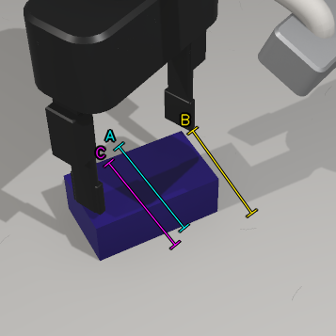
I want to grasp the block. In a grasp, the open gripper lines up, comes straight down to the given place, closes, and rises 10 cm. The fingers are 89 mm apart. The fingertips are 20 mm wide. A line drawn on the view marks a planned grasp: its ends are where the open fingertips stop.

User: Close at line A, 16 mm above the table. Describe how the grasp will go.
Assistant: It's held firmly, and lifts cleanly.
